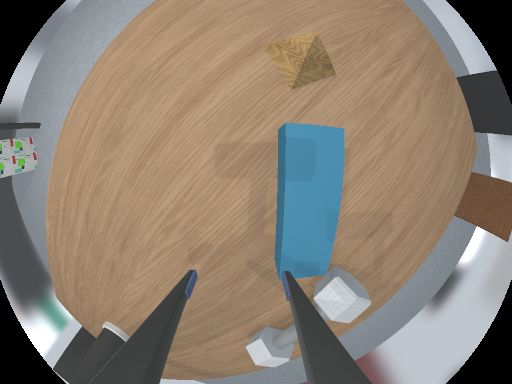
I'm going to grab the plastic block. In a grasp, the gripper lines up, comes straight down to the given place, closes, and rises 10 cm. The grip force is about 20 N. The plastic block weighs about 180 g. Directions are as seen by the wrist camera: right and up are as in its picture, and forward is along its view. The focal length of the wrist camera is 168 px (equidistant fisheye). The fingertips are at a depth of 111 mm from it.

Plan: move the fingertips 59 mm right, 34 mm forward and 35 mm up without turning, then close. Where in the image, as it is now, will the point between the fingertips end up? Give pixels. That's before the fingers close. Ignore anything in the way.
(307, 220)

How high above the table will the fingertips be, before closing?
12 mm

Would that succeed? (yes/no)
yes

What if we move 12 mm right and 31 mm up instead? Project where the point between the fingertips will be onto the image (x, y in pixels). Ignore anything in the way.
(254, 235)

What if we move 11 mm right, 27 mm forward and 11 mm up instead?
(254, 249)
